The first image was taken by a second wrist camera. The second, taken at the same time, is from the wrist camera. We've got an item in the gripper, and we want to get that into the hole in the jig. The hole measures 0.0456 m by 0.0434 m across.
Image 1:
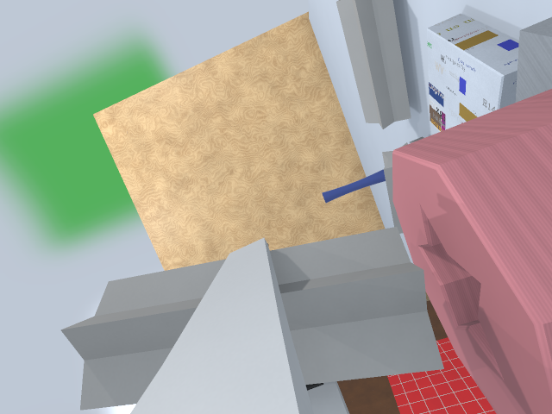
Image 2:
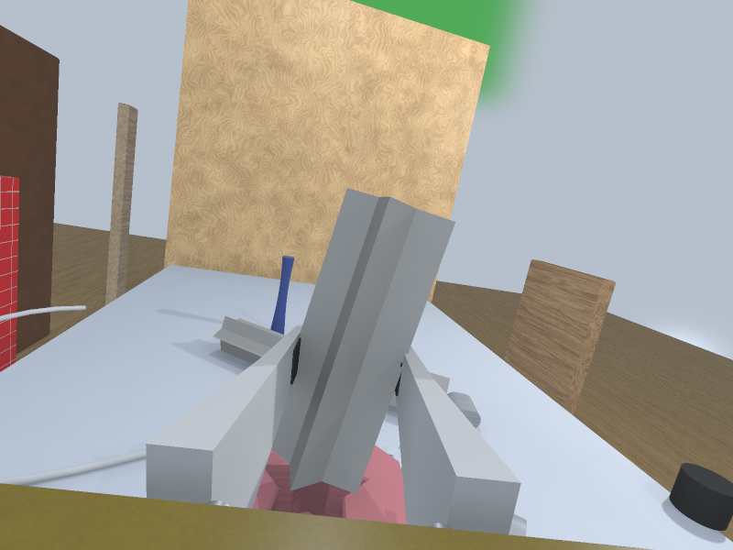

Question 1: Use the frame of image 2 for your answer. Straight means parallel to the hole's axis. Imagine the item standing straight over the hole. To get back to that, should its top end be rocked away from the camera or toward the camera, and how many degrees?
Toward the camera, 4 degrees.
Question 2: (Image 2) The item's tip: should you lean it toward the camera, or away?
away
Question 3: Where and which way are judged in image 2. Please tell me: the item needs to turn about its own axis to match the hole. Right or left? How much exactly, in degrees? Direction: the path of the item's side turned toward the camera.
left, 17°
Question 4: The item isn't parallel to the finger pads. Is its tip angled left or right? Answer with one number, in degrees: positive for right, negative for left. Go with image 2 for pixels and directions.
-12
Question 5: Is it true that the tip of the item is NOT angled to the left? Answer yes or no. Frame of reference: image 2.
no
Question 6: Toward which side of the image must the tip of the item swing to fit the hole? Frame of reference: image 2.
Right
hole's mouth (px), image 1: [450, 285]
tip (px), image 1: [415, 295]
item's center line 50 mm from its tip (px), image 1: [258, 319]
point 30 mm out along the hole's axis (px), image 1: [353, 315]
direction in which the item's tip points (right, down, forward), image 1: [0.96, -0.21, -0.17]
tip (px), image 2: [315, 459]
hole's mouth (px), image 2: [312, 483]
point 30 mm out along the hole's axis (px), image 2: [324, 417]
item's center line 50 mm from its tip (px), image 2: [354, 346]
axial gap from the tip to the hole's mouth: 10.5 mm
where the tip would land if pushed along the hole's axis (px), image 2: [311, 482]
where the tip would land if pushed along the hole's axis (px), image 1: [450, 285]
